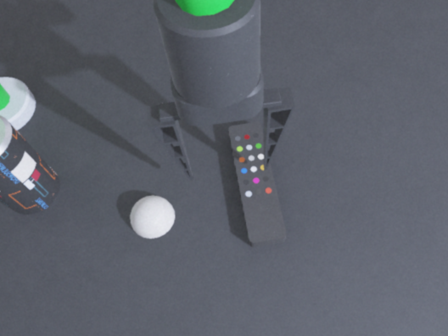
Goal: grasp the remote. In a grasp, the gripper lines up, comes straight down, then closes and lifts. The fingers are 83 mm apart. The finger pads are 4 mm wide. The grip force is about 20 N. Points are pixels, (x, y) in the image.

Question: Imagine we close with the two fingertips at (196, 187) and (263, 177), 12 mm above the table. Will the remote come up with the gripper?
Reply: No
